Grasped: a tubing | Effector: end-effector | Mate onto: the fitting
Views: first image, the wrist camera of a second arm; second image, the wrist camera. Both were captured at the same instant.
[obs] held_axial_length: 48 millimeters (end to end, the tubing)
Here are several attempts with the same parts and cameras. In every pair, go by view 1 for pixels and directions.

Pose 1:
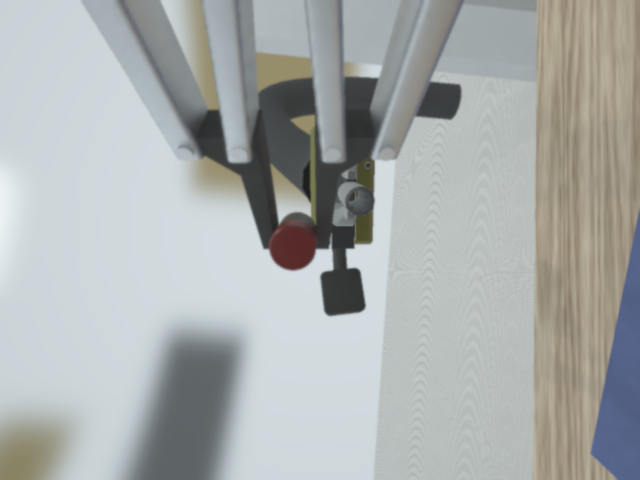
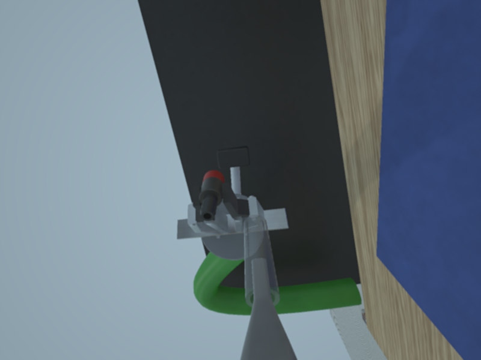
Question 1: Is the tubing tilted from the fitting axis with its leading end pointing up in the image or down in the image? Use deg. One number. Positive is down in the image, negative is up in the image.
-3
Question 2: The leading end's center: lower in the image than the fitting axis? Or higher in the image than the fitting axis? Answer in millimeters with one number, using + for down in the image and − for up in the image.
-10
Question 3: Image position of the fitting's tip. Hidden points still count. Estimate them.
(300, 221)
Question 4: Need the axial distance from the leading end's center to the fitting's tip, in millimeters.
0 mm

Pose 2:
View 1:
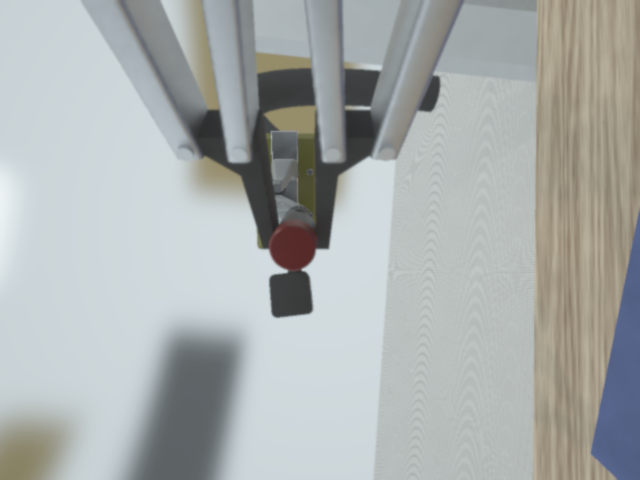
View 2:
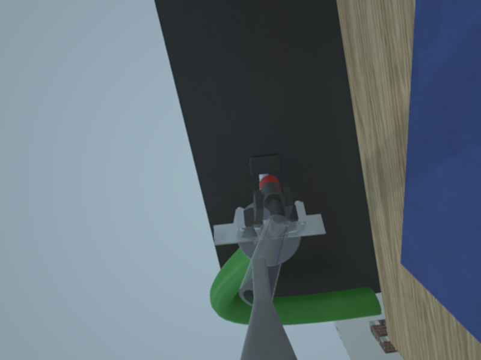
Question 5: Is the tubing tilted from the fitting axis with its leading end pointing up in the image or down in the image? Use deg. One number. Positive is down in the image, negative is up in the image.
0
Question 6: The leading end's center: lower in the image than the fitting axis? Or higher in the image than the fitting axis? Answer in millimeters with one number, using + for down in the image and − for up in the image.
0
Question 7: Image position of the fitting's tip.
(300, 221)
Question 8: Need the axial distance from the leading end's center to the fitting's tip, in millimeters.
5 mm

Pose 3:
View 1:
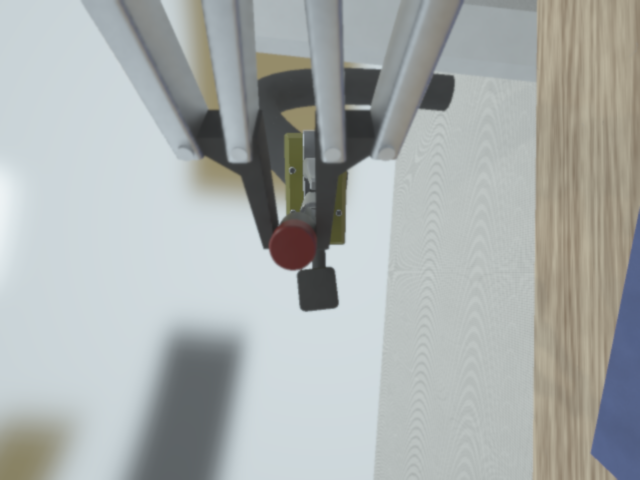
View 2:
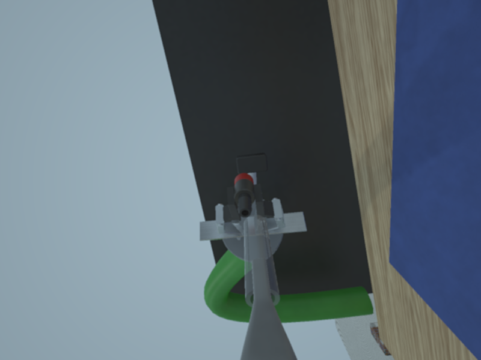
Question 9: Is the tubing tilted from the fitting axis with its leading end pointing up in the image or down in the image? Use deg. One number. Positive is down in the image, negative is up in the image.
0
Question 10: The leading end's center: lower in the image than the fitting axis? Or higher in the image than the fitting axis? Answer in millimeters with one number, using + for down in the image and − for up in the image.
-1
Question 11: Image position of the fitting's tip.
(300, 221)
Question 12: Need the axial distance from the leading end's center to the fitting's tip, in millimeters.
11 mm

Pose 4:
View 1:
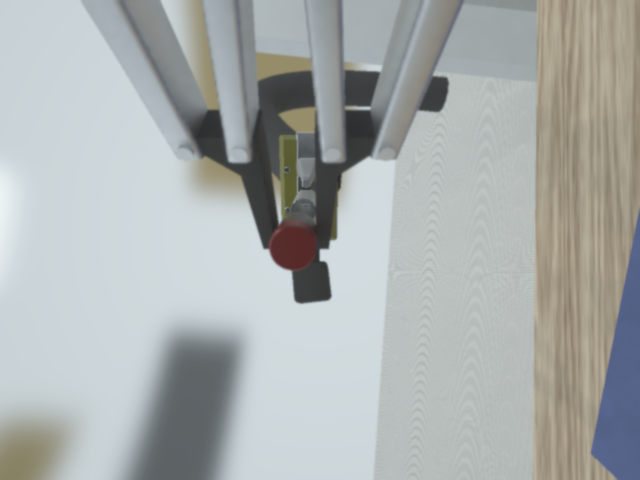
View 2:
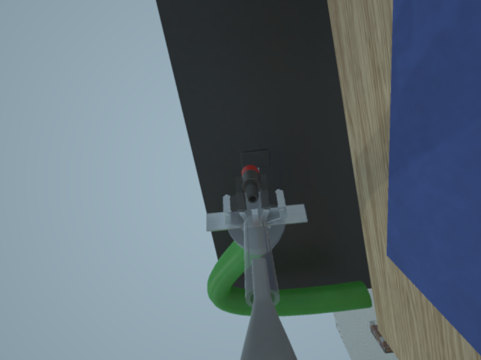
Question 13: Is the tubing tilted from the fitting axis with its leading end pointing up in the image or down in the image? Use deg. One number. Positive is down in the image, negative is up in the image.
0
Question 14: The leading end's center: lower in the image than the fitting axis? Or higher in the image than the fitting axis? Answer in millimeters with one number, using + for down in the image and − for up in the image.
0
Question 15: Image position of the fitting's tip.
(300, 221)
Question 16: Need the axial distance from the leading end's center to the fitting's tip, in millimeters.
28 mm

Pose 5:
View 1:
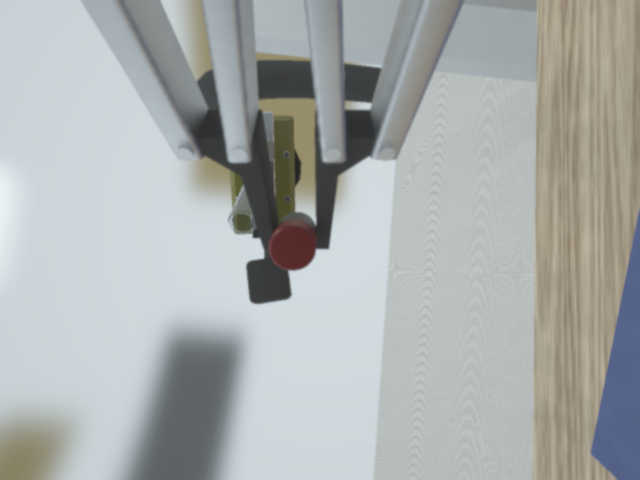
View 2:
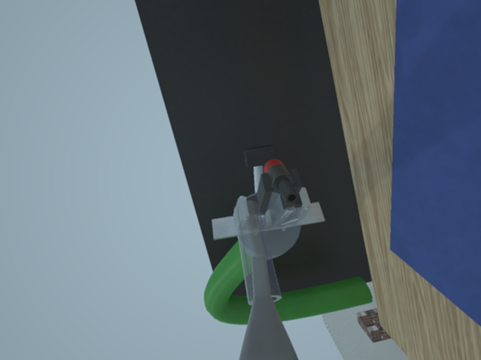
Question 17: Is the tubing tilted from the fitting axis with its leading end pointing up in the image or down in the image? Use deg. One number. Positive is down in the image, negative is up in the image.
21
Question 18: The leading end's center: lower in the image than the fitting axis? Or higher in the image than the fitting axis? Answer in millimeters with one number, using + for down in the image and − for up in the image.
2
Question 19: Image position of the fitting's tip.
(300, 221)
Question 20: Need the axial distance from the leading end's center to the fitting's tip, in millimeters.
5 mm
